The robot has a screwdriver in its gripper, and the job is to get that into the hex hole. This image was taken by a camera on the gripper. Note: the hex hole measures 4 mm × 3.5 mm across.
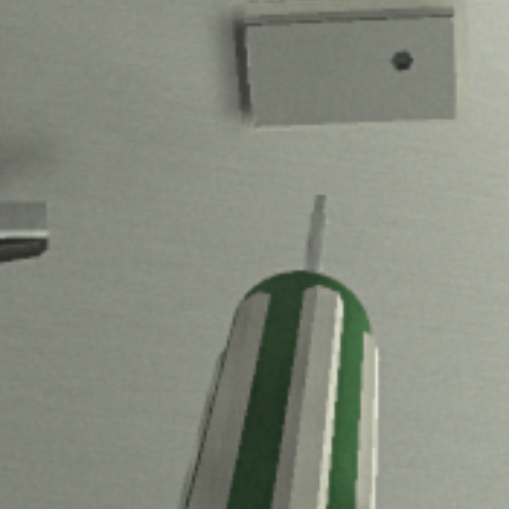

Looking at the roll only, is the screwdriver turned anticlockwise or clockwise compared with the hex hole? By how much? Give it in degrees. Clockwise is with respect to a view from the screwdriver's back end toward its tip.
Can't tell exactly from this view: somewhere between 35 degrees clockwise and 5 degrees anticlockwise. A closer look or another angle would help.
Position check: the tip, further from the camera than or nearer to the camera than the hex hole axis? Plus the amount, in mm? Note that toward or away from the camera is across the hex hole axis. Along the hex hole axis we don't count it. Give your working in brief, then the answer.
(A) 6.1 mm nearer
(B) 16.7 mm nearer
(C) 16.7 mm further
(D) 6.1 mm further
Tip at [321, 202], hex hole at [401, 61]
Gap along the axis ≈ 22.6 mm
Pushed straight in, it lands at [324, 149]
Its miss has a component of 90.1 px further from the camera
Scale that way ≈ 5.38 px/mm
Offset = 90.1 / 5.38 = 16.7 mm
So: C
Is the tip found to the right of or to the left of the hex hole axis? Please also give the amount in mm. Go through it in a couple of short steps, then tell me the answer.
Tip at [321, 202], hex hole at [401, 61]
Gap along the axis ≈ 22.6 mm
Pushed straight in, it lands at [324, 149]
Its miss has a component of 75.4 px to the left
Scale that way ≈ 5.76 px/mm
Offset = 75.4 / 5.76 = 13.1 mm
So: 13.1 mm left
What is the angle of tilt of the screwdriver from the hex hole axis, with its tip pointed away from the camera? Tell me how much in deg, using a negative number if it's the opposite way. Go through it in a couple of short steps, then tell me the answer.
If it were straight, the screwdriver would be seen about 24° from end-on
It's seen about 17° from end-on
Its back end leans 24 - 17 = 7° nearer to the camera, so its tip points further from the camera
So: 7
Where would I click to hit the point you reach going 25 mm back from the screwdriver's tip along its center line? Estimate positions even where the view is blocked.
[313, 251]
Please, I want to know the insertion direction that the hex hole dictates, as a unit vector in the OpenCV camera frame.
[0.01, -0.47, 0.88]
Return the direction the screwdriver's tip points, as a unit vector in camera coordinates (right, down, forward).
[0.02, -0.36, 0.93]
